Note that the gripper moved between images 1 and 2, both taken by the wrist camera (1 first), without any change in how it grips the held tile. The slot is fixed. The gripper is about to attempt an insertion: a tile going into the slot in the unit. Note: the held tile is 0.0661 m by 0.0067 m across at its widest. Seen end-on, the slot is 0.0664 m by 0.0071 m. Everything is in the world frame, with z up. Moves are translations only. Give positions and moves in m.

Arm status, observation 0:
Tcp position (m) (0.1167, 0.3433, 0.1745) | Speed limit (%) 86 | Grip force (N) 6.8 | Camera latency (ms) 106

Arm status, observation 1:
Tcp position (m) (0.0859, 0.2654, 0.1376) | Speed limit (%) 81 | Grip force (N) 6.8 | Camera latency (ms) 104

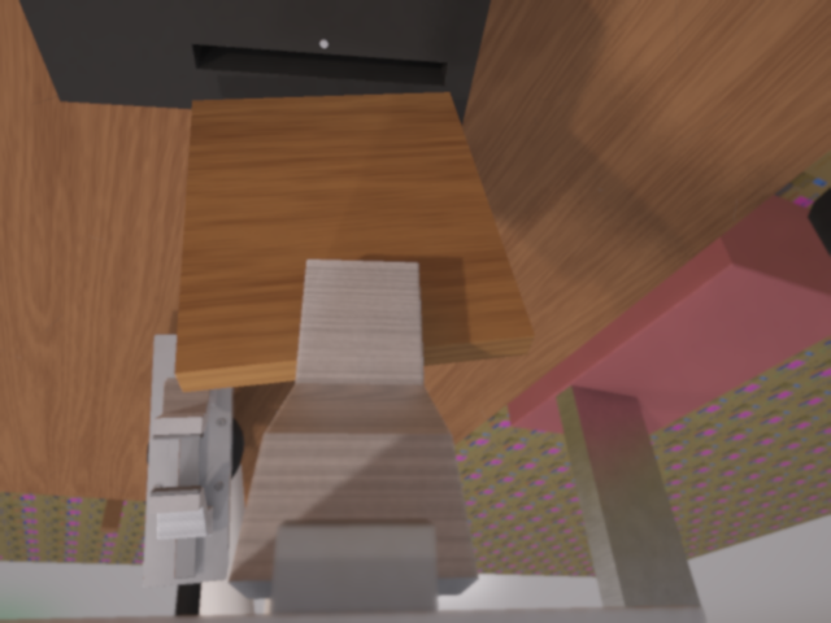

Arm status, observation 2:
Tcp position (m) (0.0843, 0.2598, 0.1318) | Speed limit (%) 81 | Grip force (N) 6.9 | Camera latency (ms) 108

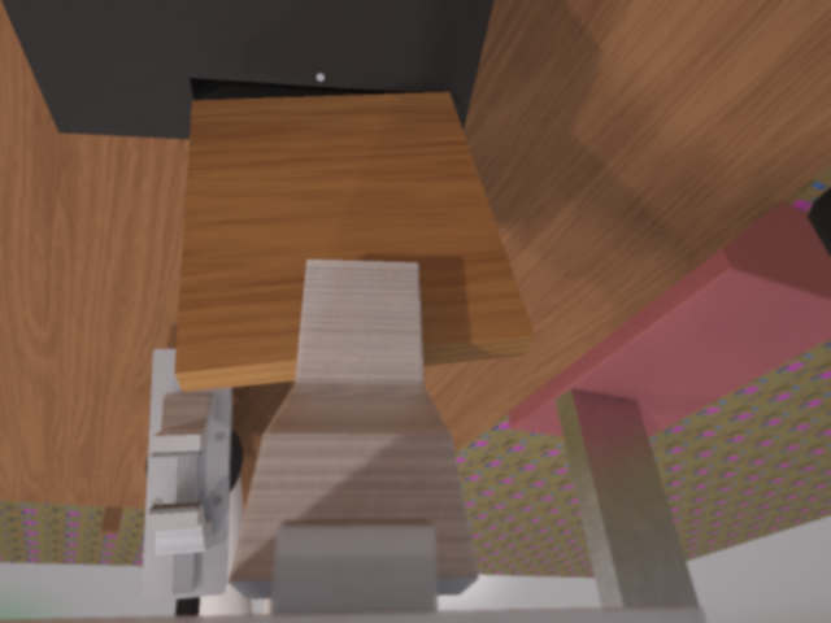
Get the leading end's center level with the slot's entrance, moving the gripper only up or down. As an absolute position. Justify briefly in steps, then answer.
Now at (0.0843, 0.2598, 0.1318)
Move by (0.0000, 0.0000, -0.0050)
x: 0.0843 + 0.0000 = 0.0843
y: 0.2598 + 0.0000 = 0.2598
z: 0.1318 - 0.0050 = 0.1268
So: (0.0843, 0.2598, 0.1268)
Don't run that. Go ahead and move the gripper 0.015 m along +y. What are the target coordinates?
(0.0843, 0.2748, 0.1318)
